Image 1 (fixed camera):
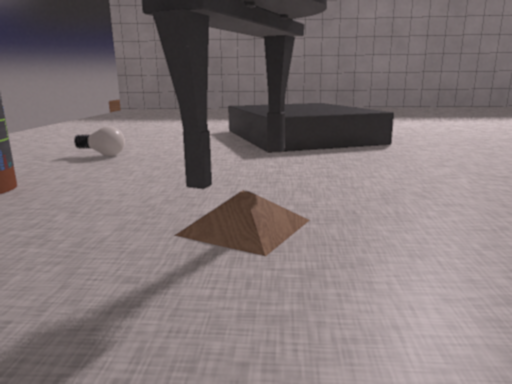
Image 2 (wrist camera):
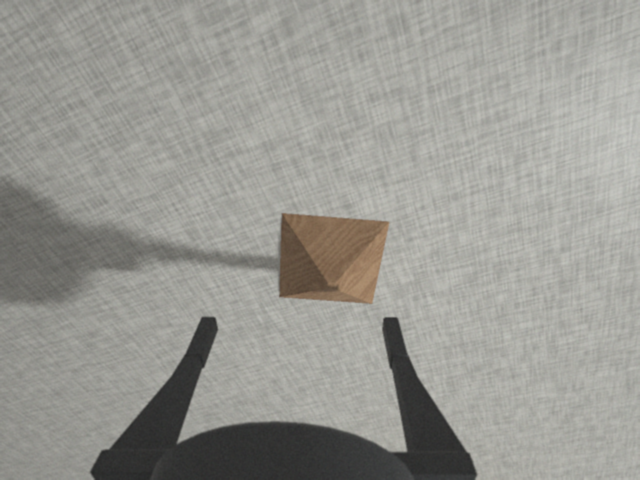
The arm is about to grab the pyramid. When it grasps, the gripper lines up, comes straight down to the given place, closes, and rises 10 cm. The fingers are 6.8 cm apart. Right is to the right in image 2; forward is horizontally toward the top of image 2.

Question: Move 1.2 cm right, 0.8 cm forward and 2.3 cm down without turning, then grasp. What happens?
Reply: It slips out of the fingers as they lift.
